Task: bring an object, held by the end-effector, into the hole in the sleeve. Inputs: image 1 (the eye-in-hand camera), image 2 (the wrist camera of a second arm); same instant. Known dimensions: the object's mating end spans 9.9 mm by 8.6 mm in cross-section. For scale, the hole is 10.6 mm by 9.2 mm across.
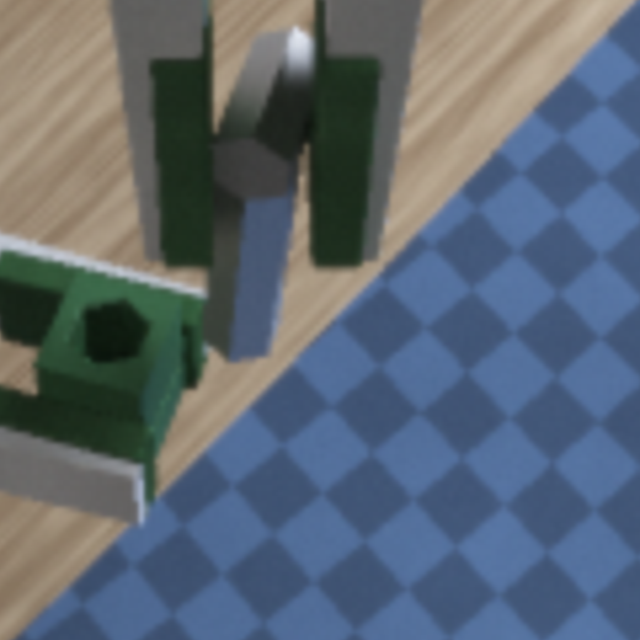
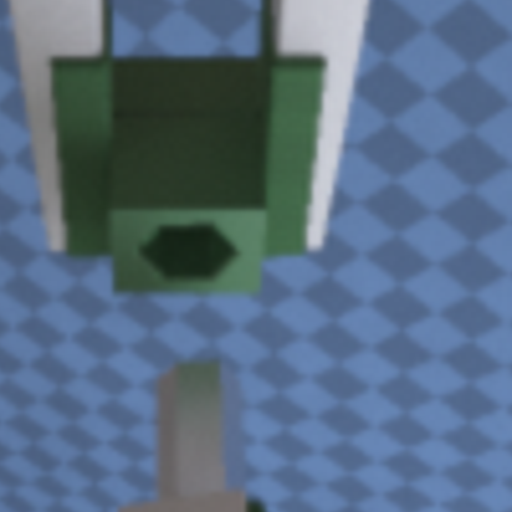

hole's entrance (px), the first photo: (108, 330)
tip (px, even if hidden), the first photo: (240, 334)
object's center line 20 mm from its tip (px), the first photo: (251, 232)
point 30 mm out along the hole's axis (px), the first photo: (97, 173)
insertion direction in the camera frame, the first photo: [-0.01, 0.68, 0.73]
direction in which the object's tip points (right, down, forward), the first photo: [-0.05, 0.67, 0.74]
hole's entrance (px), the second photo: (187, 253)
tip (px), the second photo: (198, 376)
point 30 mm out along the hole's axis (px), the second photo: (192, 505)
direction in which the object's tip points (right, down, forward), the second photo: [0.00, -0.77, 0.64]
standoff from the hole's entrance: 4.6 mm
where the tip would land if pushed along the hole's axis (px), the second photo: (197, 343)
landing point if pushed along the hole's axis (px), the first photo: (239, 356)

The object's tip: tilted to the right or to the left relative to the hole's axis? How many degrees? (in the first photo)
2 deg left

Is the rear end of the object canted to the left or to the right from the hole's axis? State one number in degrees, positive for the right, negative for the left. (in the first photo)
2

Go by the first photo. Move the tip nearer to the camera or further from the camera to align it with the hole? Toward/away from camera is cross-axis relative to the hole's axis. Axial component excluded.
further

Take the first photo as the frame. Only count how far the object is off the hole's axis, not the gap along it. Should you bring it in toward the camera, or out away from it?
Out away from it
